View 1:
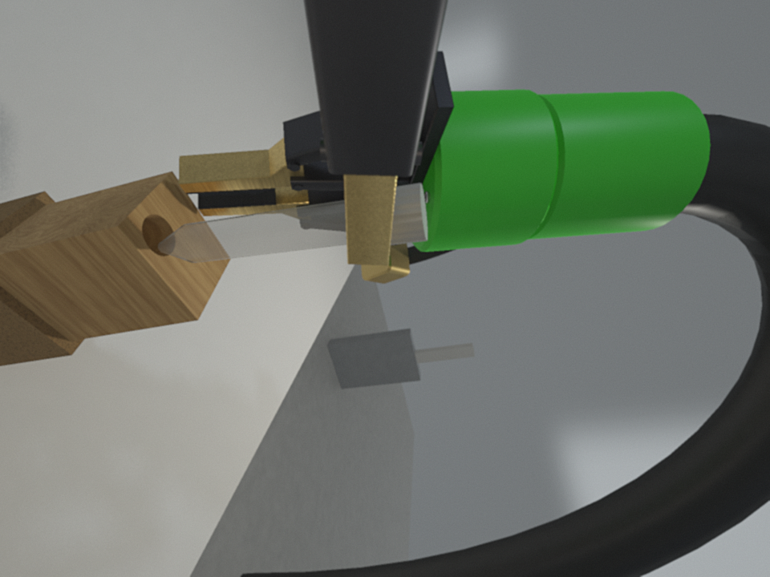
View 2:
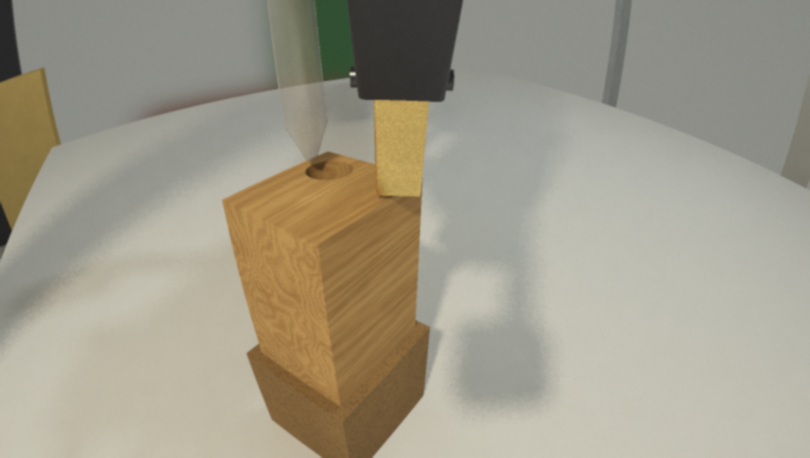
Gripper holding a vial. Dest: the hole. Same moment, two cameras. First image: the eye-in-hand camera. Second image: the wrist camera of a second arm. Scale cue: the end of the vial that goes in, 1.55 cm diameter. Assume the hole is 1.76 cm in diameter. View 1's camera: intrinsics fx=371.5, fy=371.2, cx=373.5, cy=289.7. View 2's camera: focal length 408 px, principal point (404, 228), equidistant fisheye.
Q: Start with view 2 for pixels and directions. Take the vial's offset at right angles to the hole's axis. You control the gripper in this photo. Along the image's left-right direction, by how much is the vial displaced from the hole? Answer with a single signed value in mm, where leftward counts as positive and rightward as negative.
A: +6.1 mm
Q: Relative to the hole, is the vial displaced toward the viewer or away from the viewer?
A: Away from the viewer
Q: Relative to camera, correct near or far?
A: Near
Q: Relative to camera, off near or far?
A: Far
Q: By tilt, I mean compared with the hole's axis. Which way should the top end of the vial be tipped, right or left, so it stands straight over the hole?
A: It should be tipped right.
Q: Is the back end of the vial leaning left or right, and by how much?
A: Left, 4.2°
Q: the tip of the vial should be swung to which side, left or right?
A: left
